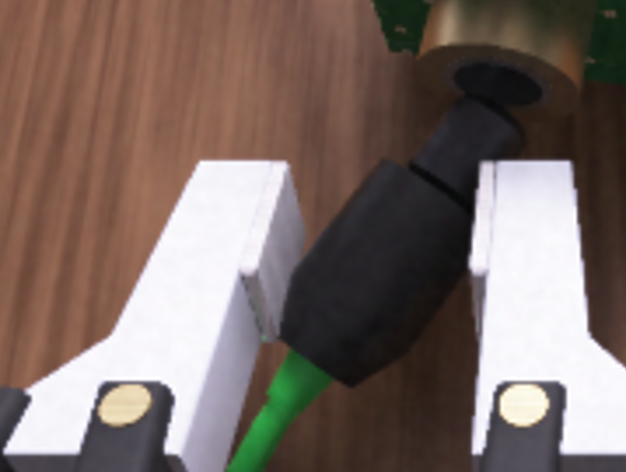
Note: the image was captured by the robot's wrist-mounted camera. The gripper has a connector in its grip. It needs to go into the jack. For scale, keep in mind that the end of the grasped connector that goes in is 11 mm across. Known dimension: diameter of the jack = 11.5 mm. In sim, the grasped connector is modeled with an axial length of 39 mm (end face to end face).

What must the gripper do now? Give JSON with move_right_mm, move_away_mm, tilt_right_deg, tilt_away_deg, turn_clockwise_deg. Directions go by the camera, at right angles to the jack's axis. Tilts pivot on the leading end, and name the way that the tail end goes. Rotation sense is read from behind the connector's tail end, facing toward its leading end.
{"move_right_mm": -0.9, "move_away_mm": -4.0, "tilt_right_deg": 24, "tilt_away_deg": -10, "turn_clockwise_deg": 0}

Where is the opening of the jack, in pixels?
(497, 85)

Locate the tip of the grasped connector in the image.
(499, 112)

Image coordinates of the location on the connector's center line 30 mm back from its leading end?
(357, 303)

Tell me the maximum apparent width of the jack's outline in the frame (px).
91 px

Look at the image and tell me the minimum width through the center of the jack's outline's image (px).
39 px

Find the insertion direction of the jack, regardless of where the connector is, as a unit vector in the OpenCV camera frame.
[0.16, -0.91, 0.39]

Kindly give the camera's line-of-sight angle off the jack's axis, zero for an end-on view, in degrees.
64°

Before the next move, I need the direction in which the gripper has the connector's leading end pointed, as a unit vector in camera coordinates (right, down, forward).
[0.56, -0.79, 0.24]

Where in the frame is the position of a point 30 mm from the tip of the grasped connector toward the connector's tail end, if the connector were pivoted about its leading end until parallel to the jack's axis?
(451, 338)

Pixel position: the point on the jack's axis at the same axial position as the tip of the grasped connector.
(495, 98)

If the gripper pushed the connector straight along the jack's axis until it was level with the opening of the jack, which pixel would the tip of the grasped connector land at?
(501, 100)
